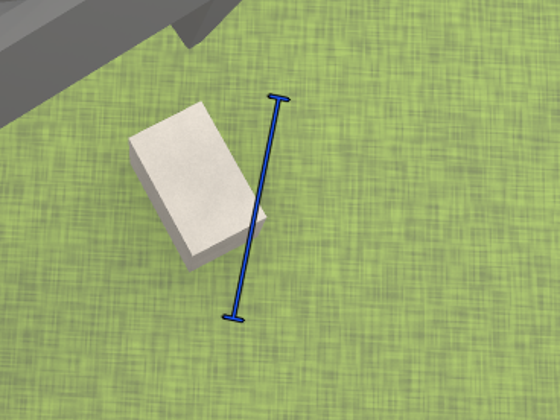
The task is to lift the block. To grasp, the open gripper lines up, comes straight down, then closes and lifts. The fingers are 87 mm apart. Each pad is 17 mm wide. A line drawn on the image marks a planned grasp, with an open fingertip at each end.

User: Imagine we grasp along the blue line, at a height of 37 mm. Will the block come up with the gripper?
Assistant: No.
